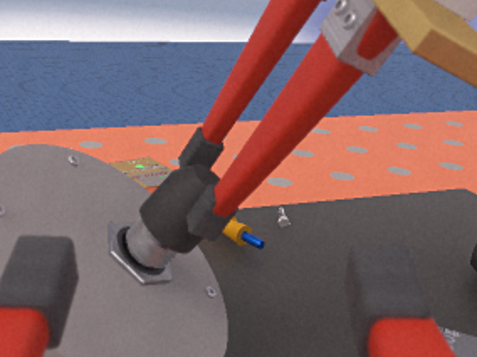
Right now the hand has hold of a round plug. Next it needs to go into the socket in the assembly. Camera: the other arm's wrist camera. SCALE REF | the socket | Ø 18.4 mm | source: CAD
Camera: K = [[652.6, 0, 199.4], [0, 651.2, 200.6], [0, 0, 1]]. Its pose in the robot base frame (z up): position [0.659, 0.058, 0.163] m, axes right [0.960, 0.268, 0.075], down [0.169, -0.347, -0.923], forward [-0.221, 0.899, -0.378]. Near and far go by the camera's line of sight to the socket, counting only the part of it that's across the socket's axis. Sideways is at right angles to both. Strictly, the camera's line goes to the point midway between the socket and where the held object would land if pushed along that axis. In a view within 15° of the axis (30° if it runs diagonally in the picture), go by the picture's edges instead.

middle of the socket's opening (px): (141, 250)
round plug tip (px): (142, 253)
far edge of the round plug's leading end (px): (148, 247)
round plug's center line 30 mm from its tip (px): (196, 196)
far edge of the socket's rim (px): (151, 241)
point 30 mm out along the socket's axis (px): (194, 199)
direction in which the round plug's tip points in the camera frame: [-0.64, 0.67, 0.38]
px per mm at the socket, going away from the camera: 1.5
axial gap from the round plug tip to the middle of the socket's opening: 3.4 mm
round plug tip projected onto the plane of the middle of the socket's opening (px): (136, 258)
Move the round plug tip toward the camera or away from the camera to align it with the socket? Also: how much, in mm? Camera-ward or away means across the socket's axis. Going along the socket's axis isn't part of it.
away, 6.3 mm
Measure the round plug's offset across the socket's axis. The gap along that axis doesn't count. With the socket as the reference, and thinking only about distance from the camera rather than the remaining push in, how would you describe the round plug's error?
Closer to the camera than the target
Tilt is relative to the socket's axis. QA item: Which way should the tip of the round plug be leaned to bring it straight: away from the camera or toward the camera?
The tip should be leaned 3.4° away from the camera.
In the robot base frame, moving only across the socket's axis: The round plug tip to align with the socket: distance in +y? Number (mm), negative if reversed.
6.3
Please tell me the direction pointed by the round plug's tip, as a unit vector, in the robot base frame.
[-0.59, -0.06, -0.81]
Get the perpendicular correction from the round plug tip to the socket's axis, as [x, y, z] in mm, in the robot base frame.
[-0.3, 6.3, 0.3]
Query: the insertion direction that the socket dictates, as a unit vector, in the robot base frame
[-0.61, 0.00, -0.79]
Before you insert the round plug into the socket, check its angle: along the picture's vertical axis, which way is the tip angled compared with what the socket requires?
Down
